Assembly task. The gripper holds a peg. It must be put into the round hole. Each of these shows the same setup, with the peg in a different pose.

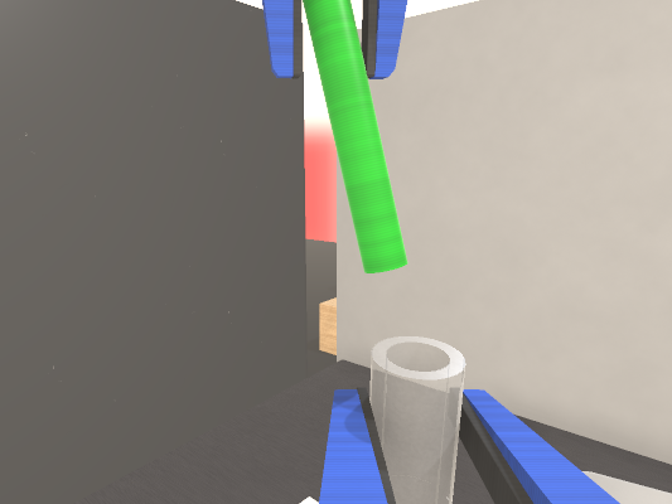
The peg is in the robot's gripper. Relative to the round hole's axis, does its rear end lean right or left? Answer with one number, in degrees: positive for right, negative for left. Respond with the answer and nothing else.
-15
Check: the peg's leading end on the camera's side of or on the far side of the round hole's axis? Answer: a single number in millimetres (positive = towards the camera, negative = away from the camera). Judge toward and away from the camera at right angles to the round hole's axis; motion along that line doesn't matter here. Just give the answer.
-28
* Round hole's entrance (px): (417, 355)
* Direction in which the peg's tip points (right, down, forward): [0.23, 0.97, 0.10]
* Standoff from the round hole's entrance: 8 mm

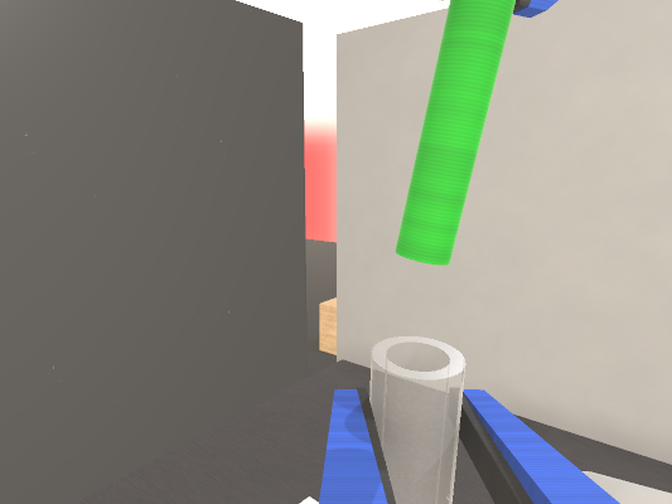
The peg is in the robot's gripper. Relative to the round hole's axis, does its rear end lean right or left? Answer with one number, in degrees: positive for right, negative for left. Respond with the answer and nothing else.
+9
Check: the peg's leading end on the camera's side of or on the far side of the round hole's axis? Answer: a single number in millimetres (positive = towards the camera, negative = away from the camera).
-8
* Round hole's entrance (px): (417, 355)
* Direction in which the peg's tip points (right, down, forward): [-0.17, 0.96, 0.23]
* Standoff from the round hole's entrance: 17 mm

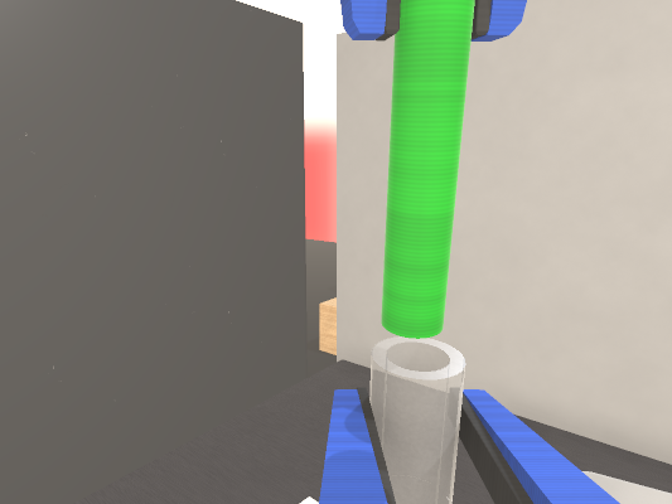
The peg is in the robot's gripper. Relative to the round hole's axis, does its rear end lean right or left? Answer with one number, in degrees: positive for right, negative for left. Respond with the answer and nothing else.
0
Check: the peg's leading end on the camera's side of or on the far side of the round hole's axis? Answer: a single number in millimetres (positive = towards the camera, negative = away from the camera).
+4
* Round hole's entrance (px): (417, 355)
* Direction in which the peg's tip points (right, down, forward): [0.01, 0.94, 0.33]
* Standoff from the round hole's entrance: 8 mm

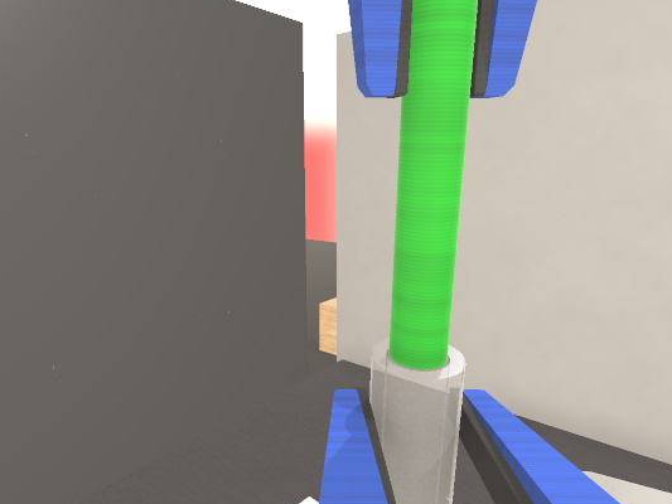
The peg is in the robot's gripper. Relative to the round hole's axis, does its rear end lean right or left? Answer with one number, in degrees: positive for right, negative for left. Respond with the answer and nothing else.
0
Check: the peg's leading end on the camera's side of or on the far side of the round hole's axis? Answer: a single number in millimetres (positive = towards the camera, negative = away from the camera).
0
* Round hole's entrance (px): (417, 355)
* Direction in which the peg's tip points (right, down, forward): [0.00, 0.97, 0.26]
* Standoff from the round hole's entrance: 0 mm

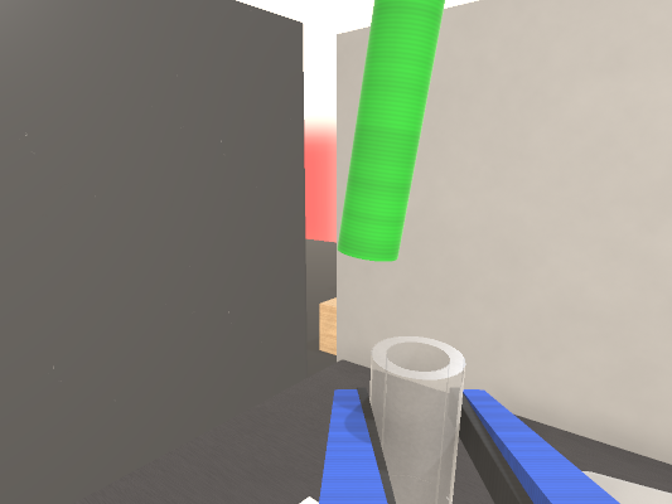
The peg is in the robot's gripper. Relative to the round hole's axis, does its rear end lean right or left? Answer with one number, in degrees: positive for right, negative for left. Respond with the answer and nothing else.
+7
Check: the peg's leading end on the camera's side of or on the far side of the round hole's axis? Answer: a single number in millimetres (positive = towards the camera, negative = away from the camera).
+3
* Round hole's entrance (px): (417, 355)
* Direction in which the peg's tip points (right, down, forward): [-0.13, 0.96, 0.24]
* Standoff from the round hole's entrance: 20 mm

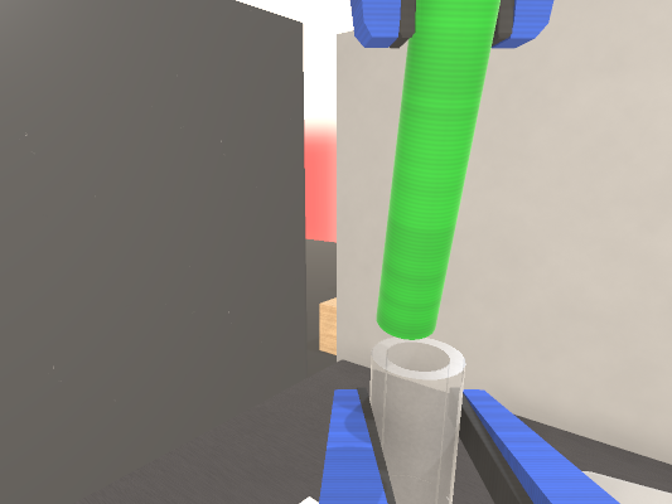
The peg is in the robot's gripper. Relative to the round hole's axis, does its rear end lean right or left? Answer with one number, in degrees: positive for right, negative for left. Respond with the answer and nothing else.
+5
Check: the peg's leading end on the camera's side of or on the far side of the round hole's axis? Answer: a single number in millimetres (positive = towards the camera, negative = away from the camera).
+2
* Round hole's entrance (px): (417, 355)
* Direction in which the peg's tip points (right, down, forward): [-0.02, 0.87, 0.50]
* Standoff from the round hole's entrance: 8 mm

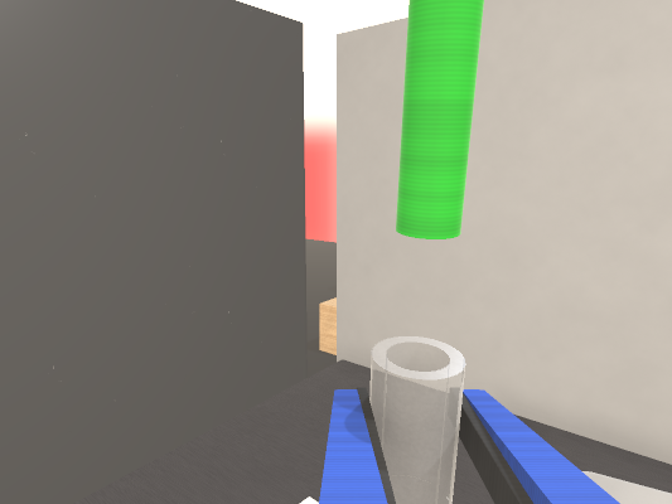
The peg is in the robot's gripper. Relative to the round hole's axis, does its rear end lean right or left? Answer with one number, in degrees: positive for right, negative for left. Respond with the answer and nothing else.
+1
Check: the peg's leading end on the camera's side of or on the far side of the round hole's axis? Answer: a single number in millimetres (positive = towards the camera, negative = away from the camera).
+2
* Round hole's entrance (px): (417, 355)
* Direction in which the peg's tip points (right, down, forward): [0.00, 0.96, 0.29]
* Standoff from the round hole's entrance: 24 mm

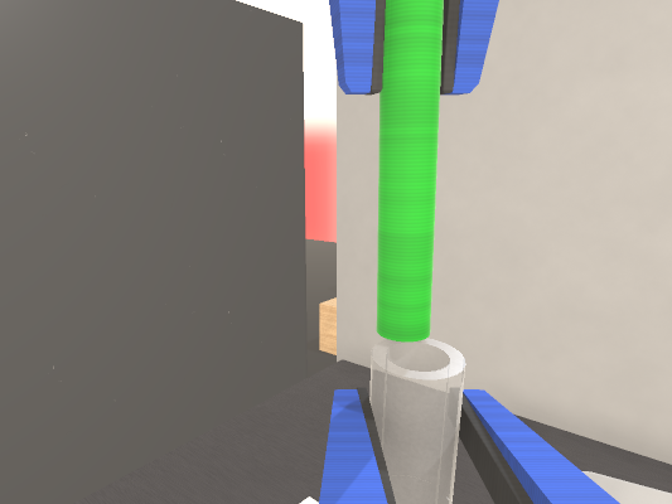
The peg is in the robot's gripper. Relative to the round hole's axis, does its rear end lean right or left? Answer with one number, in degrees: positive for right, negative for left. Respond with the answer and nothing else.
-2
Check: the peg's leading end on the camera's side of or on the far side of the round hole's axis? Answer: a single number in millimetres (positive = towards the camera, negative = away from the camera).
-8
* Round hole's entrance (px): (417, 355)
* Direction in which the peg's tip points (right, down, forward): [0.02, 0.97, 0.22]
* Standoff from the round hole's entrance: 1 mm
